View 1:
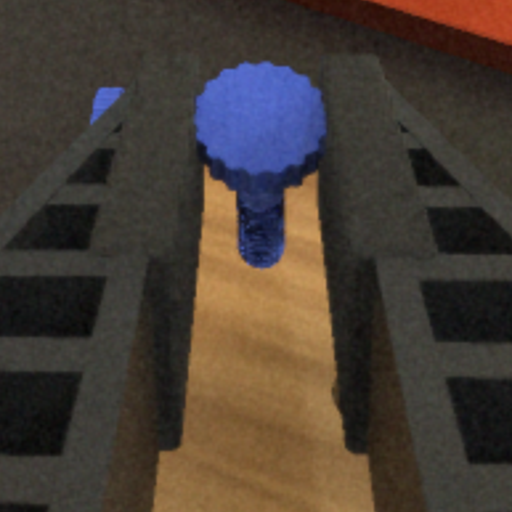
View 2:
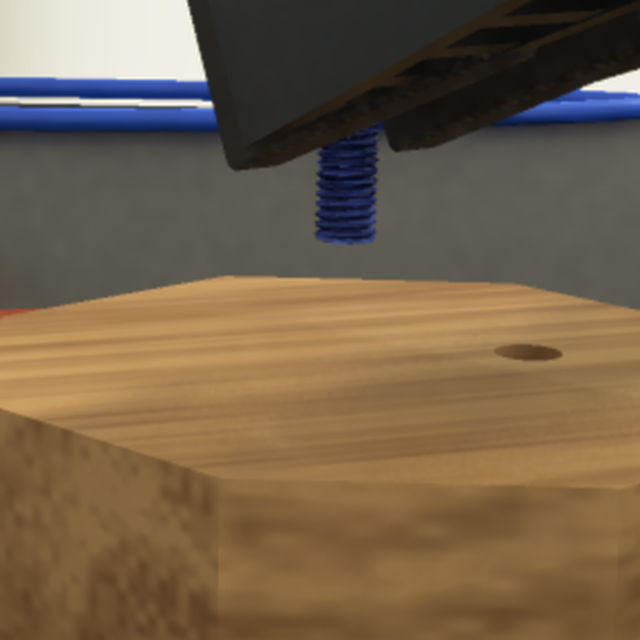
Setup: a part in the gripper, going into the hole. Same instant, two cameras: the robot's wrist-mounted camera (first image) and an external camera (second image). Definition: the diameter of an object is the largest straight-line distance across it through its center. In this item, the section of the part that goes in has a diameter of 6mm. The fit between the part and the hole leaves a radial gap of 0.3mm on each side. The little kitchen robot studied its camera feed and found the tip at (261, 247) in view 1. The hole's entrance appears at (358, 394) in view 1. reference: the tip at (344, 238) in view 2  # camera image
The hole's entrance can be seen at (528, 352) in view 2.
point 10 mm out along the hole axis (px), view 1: (364, 359)
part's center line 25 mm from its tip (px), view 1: (260, 129)
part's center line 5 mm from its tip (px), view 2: (346, 186)
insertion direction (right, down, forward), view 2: [-0.03, 0.98, 0.19]
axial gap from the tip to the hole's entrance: 10.0 mm
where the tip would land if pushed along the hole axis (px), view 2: (341, 341)
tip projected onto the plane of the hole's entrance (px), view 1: (261, 285)
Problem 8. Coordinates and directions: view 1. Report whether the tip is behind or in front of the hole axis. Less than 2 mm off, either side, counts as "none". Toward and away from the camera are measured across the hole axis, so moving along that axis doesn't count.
behind
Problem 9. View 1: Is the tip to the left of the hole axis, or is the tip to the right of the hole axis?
left
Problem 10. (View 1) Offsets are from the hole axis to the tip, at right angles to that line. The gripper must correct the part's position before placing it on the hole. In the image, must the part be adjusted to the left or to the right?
To the right
